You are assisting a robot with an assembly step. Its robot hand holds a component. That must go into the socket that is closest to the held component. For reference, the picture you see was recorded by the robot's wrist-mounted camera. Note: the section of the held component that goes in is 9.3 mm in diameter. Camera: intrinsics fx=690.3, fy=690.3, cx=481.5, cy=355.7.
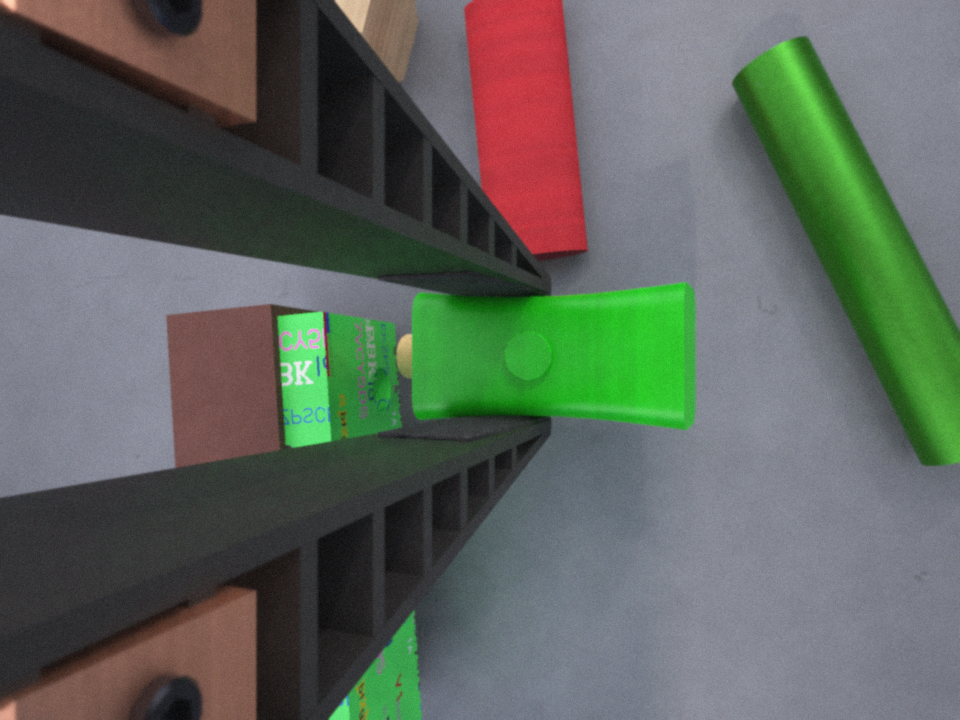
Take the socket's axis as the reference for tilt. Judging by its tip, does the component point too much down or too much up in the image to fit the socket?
up
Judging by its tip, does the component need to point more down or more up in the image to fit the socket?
down
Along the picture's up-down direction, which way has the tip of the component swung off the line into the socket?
Upward
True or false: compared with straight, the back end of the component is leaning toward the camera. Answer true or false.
true
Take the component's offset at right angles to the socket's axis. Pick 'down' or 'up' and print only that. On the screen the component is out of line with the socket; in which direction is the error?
up
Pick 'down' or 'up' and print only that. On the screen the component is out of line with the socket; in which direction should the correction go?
down
